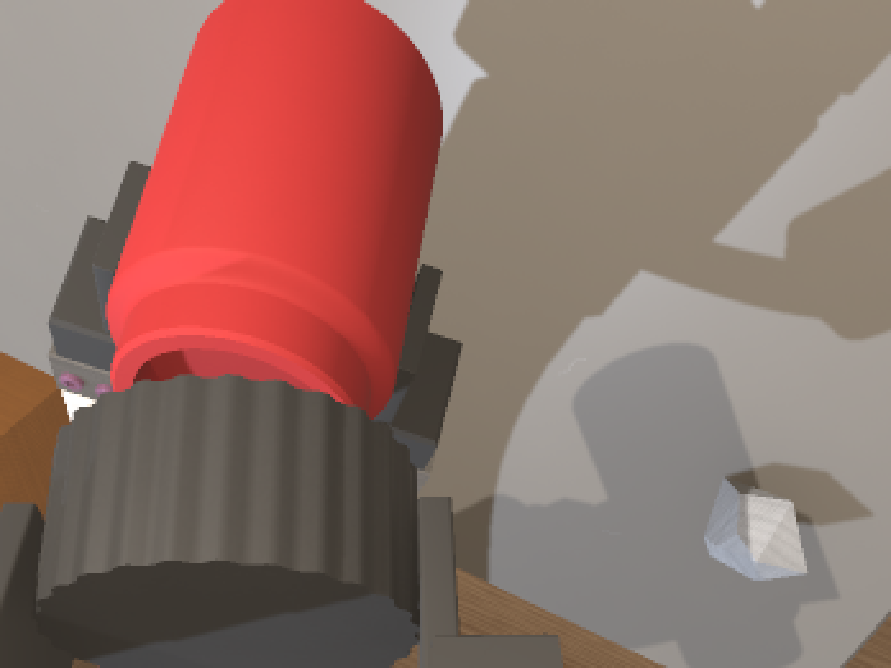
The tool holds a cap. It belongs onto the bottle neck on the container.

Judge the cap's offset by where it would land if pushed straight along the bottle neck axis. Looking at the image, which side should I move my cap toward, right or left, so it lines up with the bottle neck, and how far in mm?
Left, 3 mm
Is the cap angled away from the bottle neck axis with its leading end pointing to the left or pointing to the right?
left
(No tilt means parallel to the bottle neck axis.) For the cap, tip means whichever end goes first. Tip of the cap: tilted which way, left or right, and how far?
10° to the left
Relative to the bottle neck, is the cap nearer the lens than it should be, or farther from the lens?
Nearer
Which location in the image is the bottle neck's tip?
[237, 417]
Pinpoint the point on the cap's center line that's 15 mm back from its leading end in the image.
[236, 576]
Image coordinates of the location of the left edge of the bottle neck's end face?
[114, 380]
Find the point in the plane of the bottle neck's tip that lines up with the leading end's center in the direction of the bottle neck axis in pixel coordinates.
[278, 333]
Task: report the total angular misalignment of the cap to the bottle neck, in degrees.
10
